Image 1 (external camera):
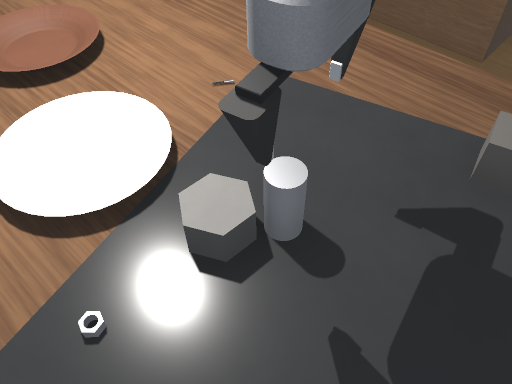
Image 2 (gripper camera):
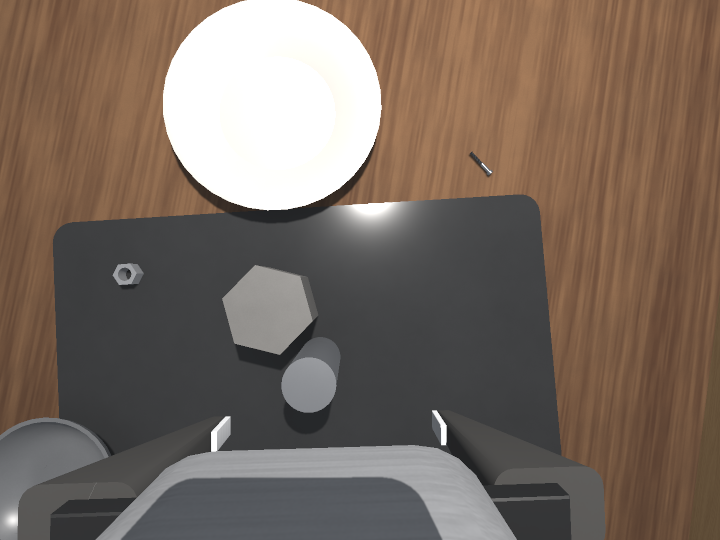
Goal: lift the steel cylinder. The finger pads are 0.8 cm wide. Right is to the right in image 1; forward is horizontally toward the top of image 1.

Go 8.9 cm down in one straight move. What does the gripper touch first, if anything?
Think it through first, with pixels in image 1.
Path of the gripper's tip: (303, 115) to (296, 198)
Height above the table: 10.9 cm to 2.0 cm
Nothing is in the way.
Answer: Nothing
